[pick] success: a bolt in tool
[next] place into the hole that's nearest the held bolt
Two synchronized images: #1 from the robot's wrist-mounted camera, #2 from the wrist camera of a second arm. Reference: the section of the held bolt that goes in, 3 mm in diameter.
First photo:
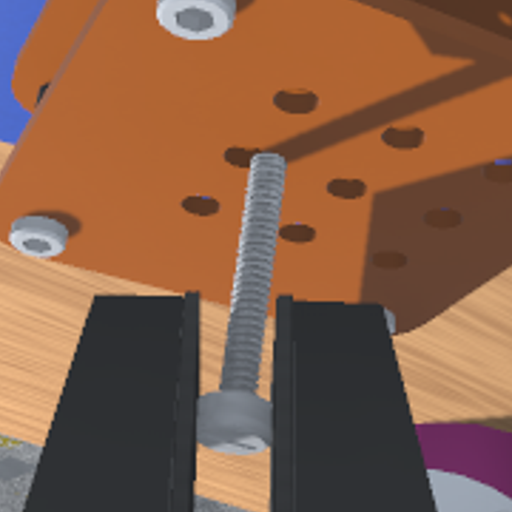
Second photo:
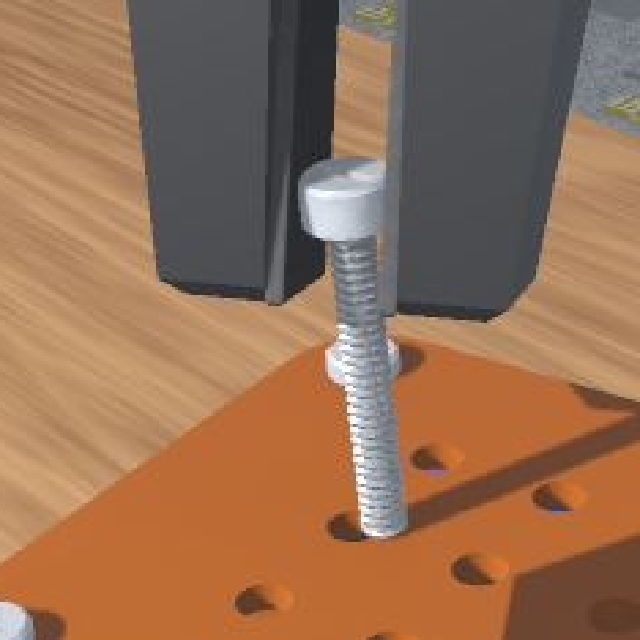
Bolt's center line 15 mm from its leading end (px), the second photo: (360, 312)
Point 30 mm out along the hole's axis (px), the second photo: (322, 82)
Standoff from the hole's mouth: 0.2 mm
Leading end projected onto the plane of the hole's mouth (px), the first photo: (269, 159)
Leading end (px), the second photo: (384, 526)
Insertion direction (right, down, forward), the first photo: [0.04, -0.94, 0.34]
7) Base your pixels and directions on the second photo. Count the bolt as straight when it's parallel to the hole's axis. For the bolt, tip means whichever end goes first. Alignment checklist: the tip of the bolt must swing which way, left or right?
left
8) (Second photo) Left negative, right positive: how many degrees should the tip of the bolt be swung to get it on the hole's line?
-2°
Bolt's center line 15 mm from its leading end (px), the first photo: (246, 329)
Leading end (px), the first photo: (269, 161)
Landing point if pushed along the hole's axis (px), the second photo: (384, 528)
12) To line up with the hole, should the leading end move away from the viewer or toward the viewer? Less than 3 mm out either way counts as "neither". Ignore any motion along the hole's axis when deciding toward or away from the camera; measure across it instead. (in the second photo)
neither
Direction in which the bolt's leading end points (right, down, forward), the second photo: [0.10, 0.92, 0.39]
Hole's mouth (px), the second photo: (354, 526)
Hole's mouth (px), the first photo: (245, 156)
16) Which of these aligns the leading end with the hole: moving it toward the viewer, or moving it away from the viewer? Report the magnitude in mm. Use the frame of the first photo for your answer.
0.0 mm
